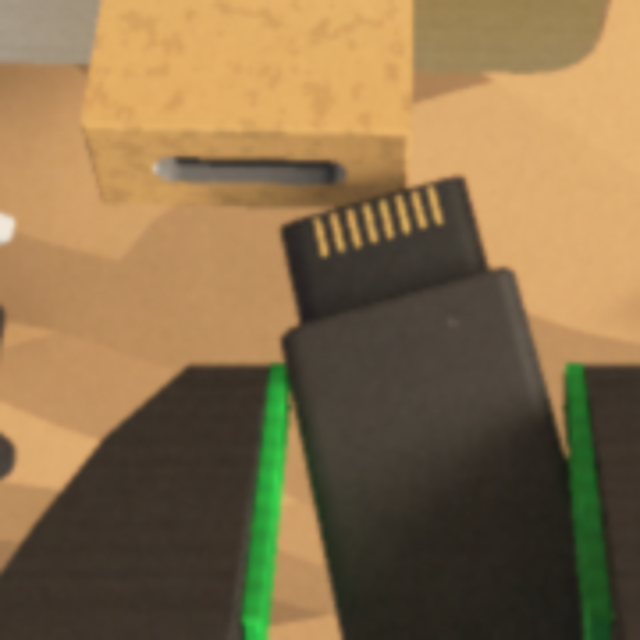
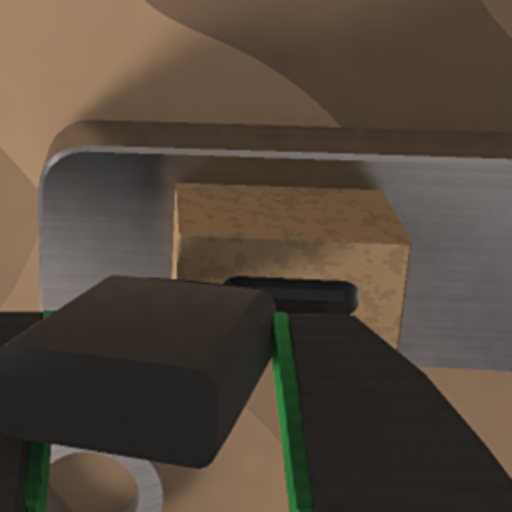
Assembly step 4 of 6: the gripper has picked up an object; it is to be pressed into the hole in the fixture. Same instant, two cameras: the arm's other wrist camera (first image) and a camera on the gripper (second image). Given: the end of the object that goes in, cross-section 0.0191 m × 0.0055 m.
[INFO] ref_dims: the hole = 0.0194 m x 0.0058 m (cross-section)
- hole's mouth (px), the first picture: [250, 171]
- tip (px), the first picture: [372, 202]
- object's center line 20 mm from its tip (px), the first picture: [424, 418]
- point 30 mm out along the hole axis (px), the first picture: [222, 502]
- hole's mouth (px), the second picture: [289, 296]
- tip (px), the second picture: [201, 301]
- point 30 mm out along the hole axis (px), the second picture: [324, 427]
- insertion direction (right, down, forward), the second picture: [0.10, -0.31, 0.95]
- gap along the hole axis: 3 mm
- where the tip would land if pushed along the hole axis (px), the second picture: [200, 291]
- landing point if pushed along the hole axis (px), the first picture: [373, 174]
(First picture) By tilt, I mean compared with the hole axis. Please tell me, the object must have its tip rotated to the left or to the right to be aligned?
To the right.
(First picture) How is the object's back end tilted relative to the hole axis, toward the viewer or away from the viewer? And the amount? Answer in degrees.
away, 14°
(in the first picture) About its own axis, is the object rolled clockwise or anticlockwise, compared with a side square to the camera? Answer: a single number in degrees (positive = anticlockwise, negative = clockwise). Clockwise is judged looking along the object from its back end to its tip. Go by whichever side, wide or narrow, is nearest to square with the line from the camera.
-2
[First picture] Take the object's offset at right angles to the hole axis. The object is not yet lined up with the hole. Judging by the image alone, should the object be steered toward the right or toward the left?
Toward the left
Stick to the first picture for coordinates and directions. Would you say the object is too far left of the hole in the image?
No
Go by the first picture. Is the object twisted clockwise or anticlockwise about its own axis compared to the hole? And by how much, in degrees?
anticlockwise, 3°
